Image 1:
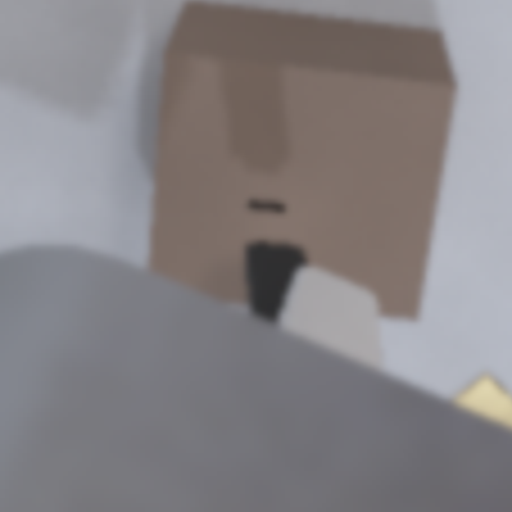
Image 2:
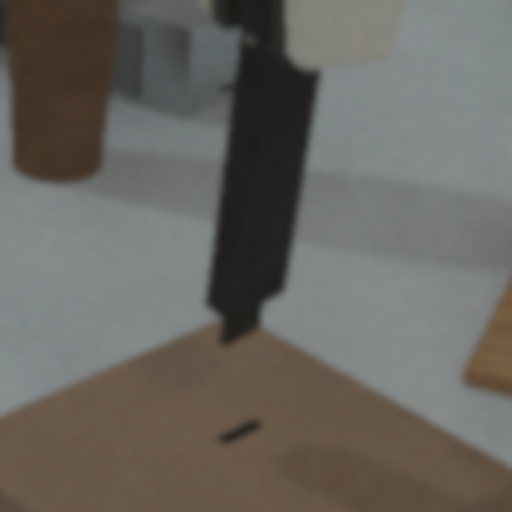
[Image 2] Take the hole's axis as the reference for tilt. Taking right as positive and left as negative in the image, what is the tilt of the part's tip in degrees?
-3°

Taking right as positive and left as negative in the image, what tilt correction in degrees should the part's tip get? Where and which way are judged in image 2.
3°

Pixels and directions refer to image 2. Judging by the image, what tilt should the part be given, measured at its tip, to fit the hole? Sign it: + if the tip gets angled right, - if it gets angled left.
3°

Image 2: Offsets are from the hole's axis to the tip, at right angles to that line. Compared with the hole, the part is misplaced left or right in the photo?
Left

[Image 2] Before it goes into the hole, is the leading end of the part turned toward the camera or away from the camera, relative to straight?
away

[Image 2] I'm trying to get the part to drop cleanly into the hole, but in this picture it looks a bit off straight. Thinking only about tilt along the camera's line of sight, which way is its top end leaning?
Toward the camera

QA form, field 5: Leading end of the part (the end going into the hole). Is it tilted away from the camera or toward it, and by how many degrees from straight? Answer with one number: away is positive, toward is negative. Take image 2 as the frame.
9°
